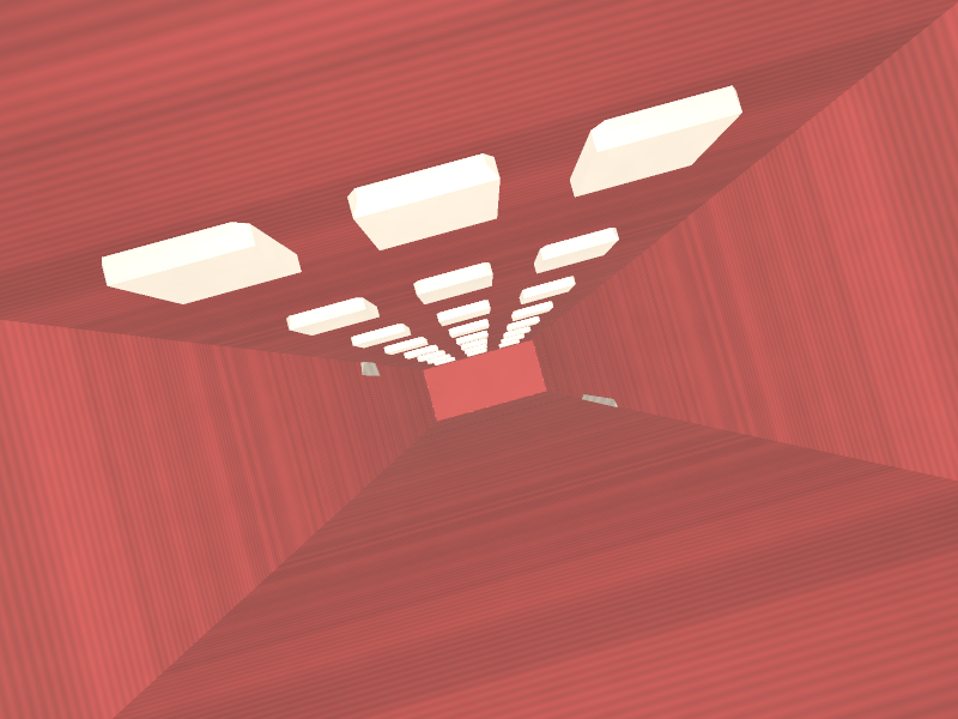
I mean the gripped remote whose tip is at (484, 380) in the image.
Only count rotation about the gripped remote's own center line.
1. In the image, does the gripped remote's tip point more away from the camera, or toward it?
away
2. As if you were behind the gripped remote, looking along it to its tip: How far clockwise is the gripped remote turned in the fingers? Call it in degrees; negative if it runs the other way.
-15.5
